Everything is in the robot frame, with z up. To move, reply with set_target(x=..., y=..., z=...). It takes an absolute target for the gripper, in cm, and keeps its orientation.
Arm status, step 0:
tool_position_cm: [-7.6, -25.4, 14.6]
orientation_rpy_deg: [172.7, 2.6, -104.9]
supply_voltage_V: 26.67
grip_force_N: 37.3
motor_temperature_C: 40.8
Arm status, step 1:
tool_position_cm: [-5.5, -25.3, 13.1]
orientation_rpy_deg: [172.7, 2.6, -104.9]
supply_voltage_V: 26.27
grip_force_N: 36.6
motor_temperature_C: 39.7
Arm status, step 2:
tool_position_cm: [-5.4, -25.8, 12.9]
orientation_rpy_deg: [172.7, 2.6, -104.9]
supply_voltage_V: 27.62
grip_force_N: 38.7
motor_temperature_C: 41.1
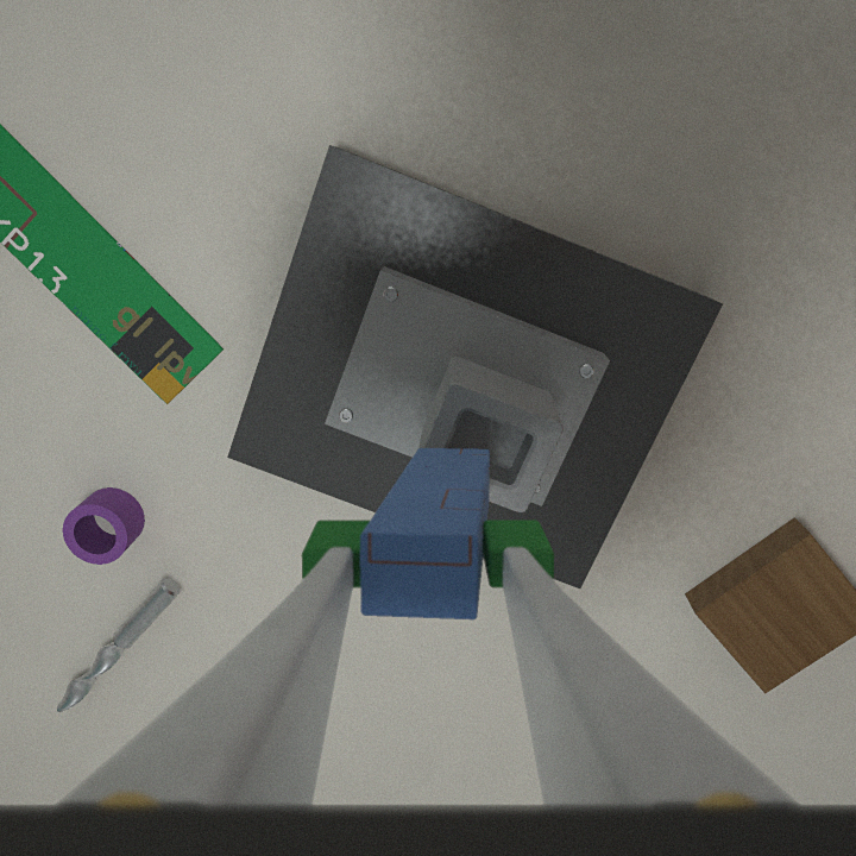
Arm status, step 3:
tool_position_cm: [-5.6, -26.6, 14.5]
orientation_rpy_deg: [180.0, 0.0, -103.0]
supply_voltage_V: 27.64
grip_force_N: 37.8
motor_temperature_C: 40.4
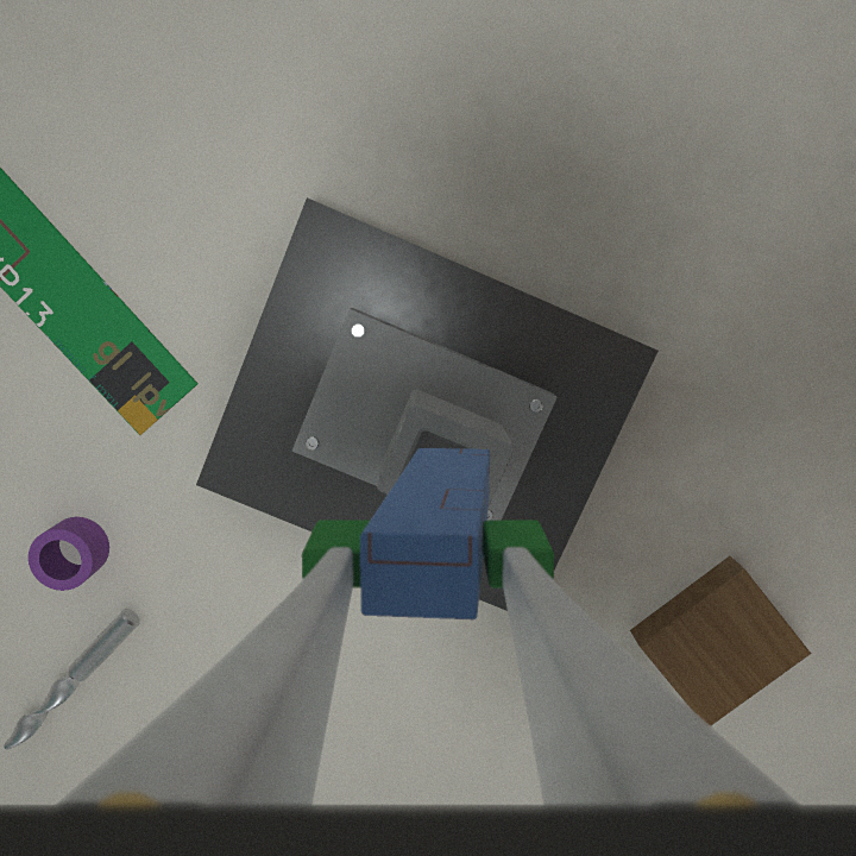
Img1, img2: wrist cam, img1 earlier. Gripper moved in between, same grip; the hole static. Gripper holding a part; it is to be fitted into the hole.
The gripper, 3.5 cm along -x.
set_target(x=-9.1, y=-26.6, z=14.5)
